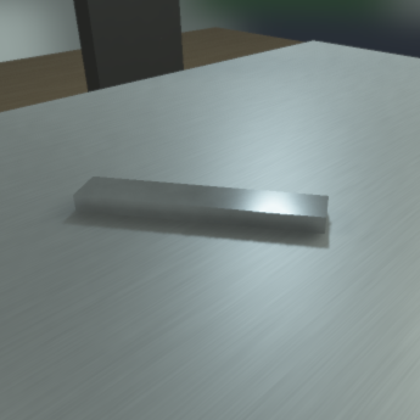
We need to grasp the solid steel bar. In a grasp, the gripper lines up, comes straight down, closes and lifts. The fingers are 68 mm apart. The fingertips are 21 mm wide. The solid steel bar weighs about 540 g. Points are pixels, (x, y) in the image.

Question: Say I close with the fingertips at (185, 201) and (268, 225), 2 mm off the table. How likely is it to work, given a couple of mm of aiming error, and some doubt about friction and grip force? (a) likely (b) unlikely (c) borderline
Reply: b
